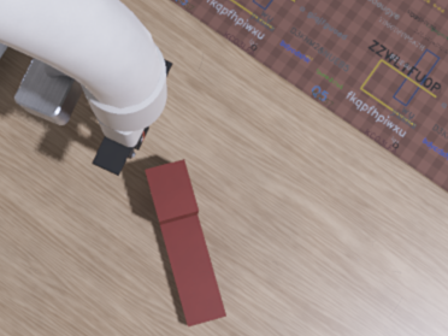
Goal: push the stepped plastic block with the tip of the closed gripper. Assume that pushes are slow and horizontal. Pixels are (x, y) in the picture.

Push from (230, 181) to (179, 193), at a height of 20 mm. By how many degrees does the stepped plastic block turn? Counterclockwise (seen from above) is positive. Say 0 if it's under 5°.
20
